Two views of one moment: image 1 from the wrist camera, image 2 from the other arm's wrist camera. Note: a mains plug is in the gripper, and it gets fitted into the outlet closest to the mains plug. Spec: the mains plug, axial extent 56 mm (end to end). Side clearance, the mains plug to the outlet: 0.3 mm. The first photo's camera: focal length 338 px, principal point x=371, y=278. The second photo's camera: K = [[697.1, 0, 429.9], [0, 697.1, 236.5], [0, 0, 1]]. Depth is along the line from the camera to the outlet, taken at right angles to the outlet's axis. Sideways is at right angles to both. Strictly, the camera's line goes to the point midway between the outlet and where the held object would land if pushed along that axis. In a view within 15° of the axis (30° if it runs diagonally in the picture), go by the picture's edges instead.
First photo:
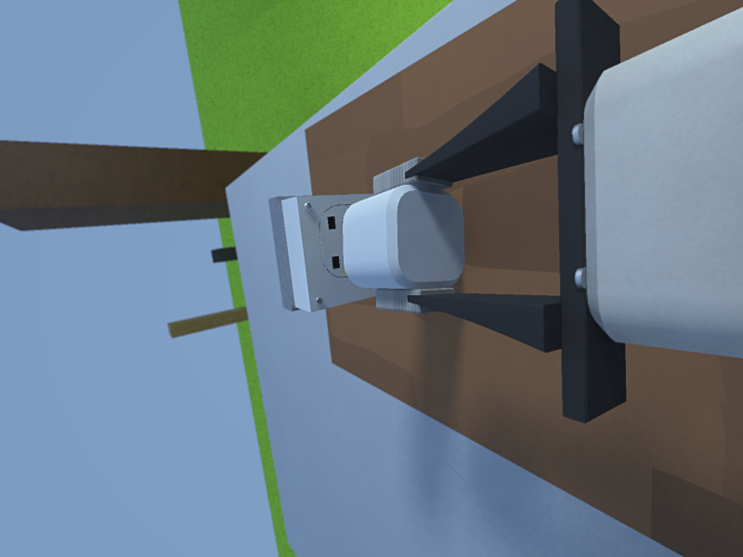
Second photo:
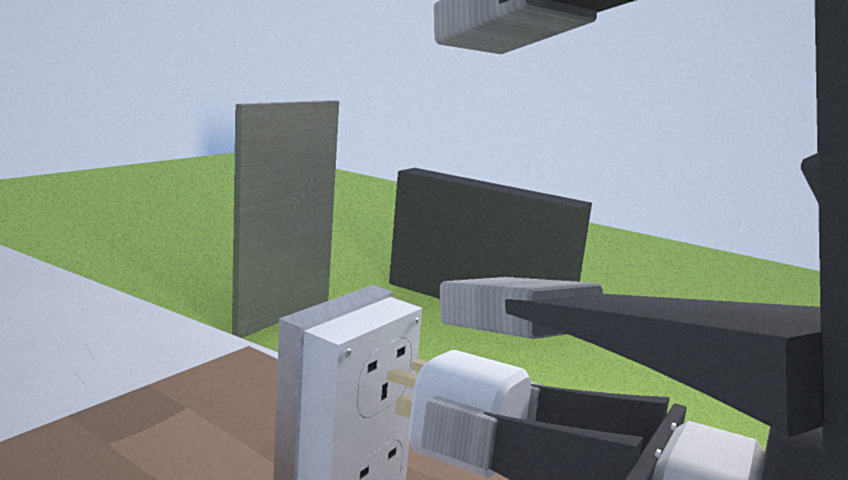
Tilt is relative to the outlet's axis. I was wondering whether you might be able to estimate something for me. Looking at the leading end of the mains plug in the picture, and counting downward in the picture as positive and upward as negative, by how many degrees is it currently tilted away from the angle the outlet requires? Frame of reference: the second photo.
+5°
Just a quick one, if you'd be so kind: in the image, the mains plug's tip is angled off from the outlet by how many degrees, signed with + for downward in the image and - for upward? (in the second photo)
+5°
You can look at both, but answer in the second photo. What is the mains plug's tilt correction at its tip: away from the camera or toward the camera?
The tip needs 3° away from the camera.
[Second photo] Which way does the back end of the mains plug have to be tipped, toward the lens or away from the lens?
Toward the lens
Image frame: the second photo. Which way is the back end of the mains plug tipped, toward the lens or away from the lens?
Away from the lens
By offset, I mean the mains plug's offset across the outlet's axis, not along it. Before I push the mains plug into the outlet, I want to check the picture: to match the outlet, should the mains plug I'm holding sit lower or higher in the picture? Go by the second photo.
higher
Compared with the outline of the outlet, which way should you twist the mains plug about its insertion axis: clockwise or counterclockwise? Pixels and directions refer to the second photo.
Twist it counterclockwise.
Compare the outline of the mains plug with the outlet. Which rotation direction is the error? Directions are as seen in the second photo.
Clockwise
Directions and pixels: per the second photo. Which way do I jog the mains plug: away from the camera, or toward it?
away
